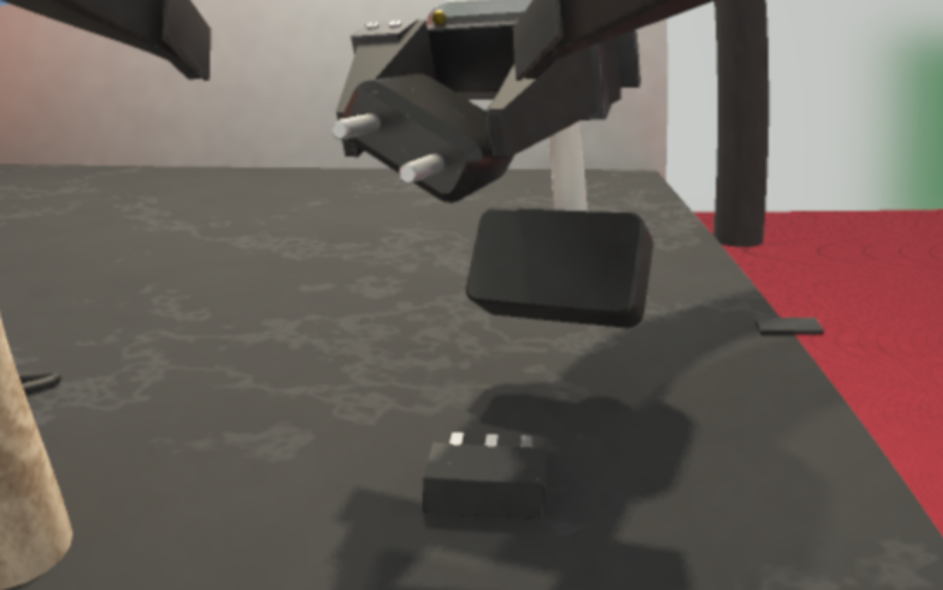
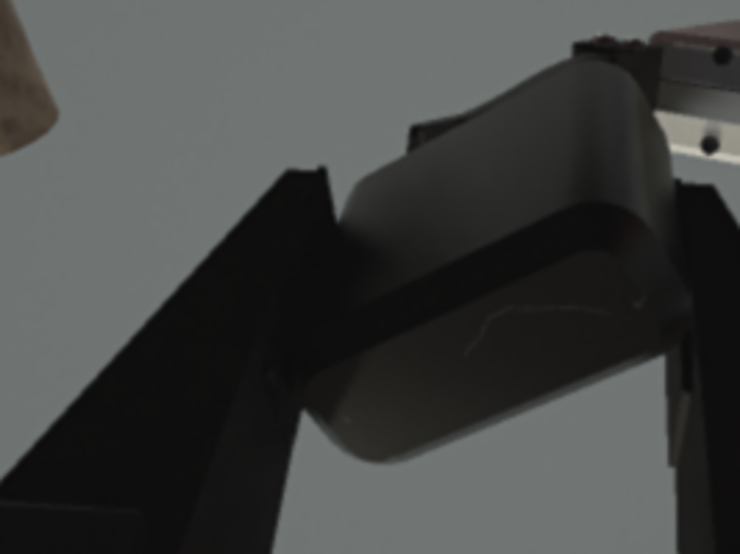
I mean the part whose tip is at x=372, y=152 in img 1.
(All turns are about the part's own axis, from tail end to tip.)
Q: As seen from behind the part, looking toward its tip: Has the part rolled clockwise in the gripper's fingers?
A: no

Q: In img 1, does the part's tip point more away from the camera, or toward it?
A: toward

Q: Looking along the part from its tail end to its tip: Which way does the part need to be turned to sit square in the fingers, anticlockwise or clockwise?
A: clockwise

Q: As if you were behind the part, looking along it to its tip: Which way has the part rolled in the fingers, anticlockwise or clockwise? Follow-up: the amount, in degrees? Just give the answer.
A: anticlockwise, 31°
